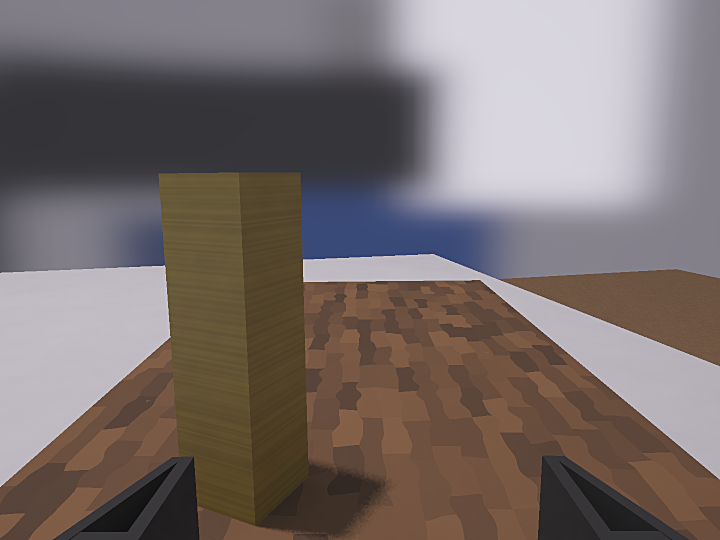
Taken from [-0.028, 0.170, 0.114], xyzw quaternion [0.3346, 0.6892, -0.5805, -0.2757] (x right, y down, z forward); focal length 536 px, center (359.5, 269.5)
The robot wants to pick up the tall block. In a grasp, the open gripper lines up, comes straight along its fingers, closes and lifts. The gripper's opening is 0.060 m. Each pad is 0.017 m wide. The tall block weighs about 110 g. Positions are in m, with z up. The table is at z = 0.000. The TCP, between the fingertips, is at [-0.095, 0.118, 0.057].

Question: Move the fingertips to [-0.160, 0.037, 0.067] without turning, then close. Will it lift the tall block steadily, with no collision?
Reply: No.

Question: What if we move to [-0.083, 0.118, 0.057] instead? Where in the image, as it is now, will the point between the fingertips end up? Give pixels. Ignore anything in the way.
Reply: [321, 538]

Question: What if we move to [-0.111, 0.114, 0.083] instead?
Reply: [403, 337]

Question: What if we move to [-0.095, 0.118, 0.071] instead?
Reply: [367, 427]

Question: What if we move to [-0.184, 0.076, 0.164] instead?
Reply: [433, 14]

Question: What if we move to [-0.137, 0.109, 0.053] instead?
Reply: [443, 426]
